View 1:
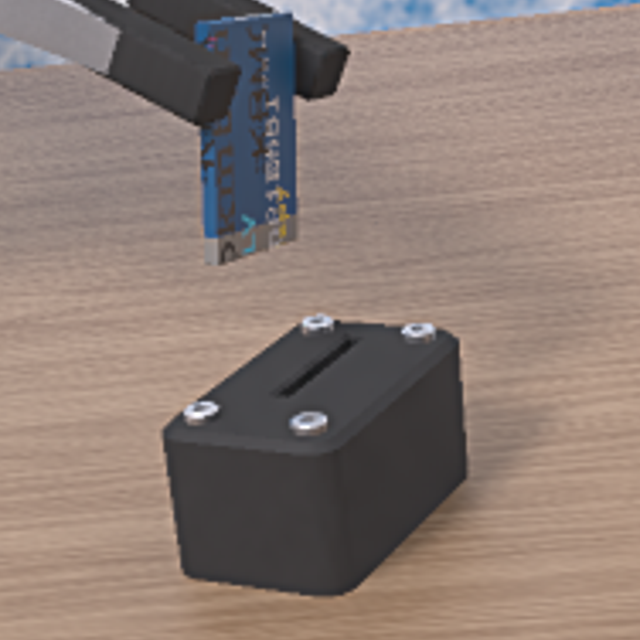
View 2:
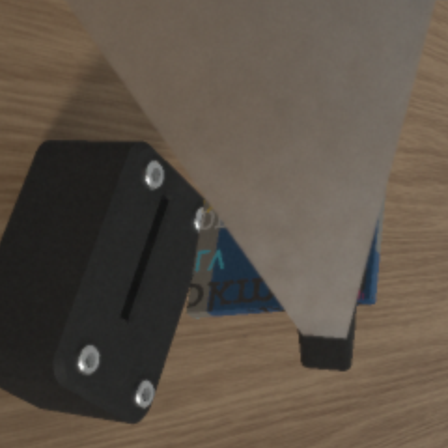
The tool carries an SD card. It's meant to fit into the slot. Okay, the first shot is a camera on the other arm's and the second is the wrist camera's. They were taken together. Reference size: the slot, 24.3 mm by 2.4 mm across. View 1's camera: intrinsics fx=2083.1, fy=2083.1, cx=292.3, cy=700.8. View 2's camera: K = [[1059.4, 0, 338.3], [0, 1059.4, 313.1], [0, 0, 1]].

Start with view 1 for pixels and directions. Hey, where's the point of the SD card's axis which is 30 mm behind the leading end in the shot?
[246, 32]

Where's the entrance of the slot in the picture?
[319, 363]

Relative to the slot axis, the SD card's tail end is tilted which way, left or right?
Right

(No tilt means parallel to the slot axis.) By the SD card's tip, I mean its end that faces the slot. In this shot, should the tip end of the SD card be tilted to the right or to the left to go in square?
It should be tilted to the right.

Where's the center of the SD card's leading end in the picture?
[252, 252]

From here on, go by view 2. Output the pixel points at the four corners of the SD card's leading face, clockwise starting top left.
[206, 181], [213, 187], [191, 318], [185, 313]

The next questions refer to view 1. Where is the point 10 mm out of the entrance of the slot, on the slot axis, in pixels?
[312, 297]

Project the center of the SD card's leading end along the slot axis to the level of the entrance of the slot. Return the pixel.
[265, 363]

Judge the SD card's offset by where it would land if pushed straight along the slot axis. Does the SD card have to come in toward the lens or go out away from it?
in

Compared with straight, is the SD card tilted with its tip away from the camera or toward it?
It's tilted with its tip toward the camera.

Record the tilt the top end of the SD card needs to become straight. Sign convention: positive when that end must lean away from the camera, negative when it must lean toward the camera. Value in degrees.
-8°

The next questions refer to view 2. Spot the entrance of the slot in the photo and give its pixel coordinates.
[147, 256]

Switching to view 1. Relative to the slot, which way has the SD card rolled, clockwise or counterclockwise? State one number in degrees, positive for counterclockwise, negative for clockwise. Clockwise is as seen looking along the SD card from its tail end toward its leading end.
1

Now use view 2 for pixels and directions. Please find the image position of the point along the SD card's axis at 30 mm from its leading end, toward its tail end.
[368, 230]

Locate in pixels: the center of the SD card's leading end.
[199, 248]

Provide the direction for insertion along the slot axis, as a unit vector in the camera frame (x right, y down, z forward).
[-0.88, -0.08, 0.46]

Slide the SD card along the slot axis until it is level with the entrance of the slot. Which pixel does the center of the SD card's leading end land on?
[119, 243]

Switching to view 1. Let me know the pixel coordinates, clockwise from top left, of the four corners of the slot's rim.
[272, 394], [349, 334], [363, 335], [287, 395]

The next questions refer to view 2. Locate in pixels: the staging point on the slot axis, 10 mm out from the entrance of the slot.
[193, 260]

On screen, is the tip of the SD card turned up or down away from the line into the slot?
down
